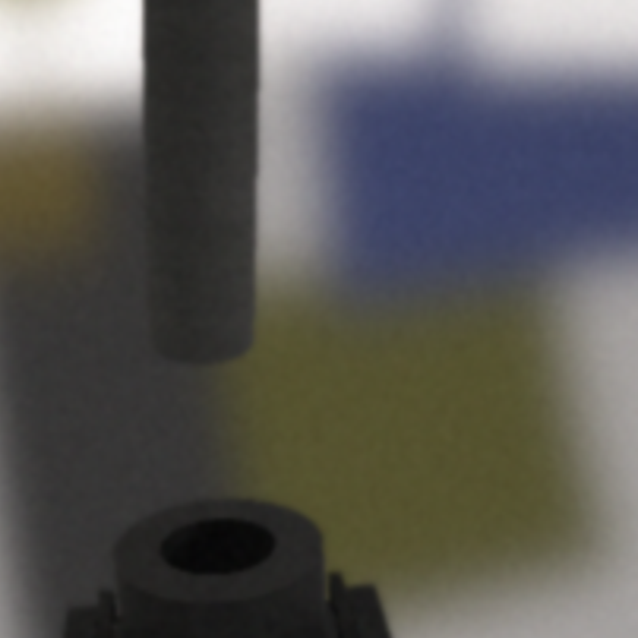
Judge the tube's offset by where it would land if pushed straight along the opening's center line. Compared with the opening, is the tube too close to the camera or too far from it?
Too close

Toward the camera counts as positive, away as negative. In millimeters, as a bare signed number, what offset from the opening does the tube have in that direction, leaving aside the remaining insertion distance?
1.9

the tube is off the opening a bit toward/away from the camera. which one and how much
toward, 1.9 mm

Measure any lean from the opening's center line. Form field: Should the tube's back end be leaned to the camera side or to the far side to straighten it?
The back end should be leaned 10.2° to the far side.

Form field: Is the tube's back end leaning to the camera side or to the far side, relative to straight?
The back end leans 10.2° to the camera side.

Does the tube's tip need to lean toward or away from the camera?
It needs to lean toward the camera.

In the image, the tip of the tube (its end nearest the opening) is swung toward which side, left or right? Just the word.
left

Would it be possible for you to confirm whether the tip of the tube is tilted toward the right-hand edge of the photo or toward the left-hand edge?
It is tilted toward the left-hand edge.
